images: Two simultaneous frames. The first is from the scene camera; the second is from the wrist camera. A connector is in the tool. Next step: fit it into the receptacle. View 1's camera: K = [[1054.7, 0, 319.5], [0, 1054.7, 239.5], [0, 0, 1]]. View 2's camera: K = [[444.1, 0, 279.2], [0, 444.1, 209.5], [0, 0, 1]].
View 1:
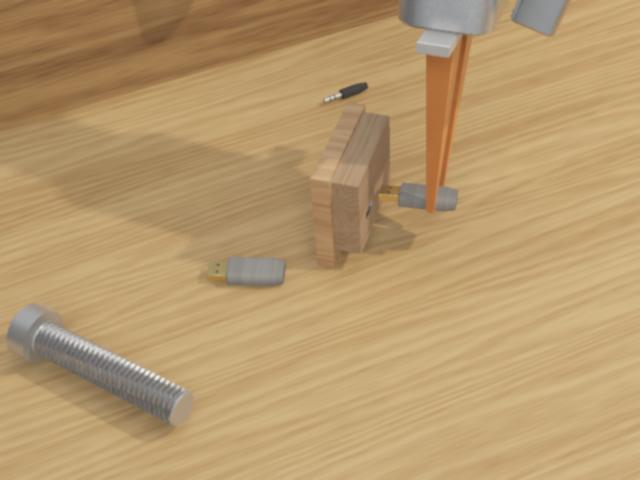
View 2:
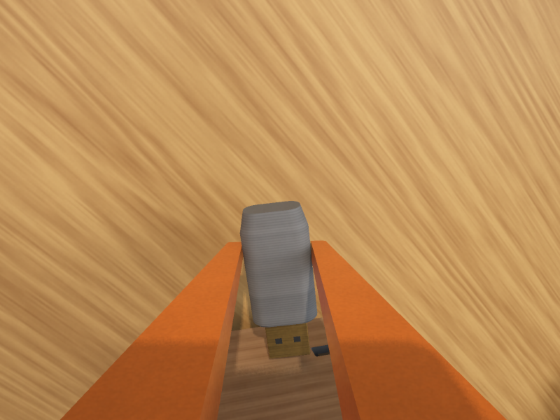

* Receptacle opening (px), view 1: x=368, y=210
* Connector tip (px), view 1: x=379, y=192
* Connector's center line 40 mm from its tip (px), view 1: x=448, y=199
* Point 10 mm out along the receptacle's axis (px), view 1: x=385, y=213
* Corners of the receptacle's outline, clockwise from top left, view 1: x=371, y=199, x=372, y=205, x=365, y=220, x=365, y=214
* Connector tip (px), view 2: x=289, y=352
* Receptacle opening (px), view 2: x=332, y=348
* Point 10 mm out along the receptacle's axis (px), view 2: x=332, y=319
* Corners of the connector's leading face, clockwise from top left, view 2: x=269, y=349, x=309, y=345, x=310, y=354, x=269, y=359
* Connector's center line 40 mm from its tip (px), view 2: x=273, y=225
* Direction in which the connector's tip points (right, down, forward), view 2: [0.11, 0.95, 0.30]
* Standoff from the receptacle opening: 2.6 mm
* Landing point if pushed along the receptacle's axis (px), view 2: x=289, y=359
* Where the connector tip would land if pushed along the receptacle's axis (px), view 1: x=375, y=191
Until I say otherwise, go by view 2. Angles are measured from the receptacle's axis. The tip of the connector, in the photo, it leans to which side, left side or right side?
right
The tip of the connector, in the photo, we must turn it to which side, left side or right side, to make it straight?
left
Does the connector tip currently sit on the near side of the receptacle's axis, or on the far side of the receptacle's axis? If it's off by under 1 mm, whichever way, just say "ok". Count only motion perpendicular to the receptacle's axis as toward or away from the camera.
Near side
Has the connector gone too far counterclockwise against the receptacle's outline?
No
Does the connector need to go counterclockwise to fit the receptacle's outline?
Yes
